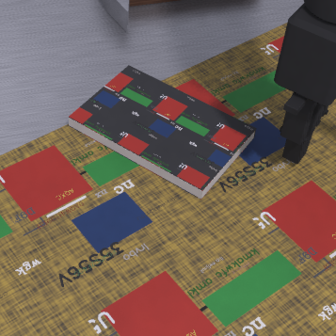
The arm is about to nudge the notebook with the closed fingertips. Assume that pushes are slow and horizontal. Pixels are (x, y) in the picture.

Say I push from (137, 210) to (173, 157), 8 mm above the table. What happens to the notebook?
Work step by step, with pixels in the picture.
In the picture, it goes mostly up.
The center of mass is at (162, 127).
The push's line passes right of the center of mass.
Pushing up, right of the center of mass, turns it counterclockwise.
Answer: It slides, and turns counterclockwise by about 10° (seen from above).
